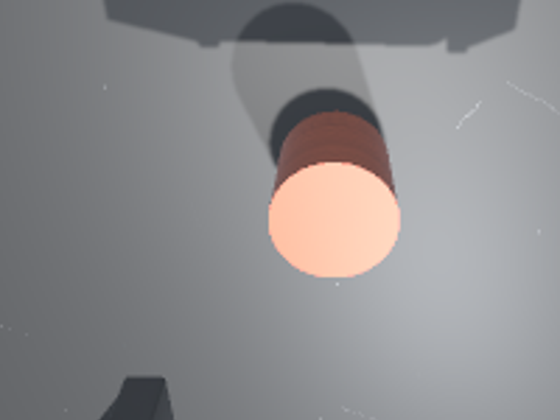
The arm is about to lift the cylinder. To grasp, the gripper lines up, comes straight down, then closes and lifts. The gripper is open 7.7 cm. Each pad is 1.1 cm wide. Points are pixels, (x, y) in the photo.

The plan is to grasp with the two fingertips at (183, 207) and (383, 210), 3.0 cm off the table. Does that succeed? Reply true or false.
false
